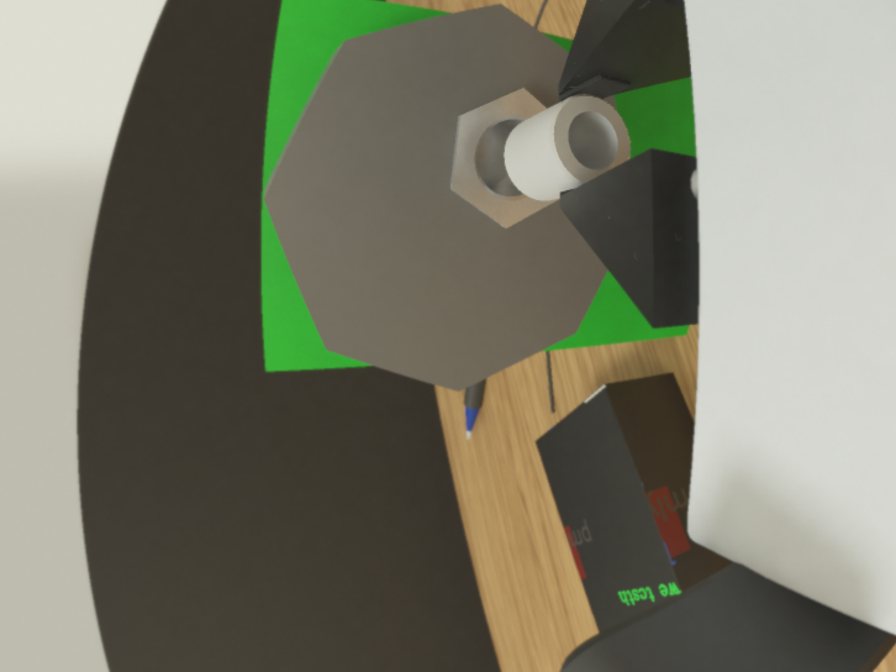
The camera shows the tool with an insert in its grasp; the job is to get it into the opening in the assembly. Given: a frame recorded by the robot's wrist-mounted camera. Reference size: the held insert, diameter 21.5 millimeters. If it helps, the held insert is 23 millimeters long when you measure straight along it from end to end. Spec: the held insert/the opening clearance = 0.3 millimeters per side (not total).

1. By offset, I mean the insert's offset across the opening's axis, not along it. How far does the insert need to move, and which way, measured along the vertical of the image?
1 mm toward the bottom

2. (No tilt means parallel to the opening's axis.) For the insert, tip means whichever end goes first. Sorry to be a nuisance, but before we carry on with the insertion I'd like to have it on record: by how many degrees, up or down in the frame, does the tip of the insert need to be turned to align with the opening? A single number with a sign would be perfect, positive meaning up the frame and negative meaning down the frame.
+15.2°

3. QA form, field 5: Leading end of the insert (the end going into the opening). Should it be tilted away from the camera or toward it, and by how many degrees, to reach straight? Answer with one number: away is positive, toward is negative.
-1.7°

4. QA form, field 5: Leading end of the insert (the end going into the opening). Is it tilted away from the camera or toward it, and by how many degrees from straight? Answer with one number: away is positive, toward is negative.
1.7°

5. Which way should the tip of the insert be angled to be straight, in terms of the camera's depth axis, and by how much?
Toward the camera, 1.7°
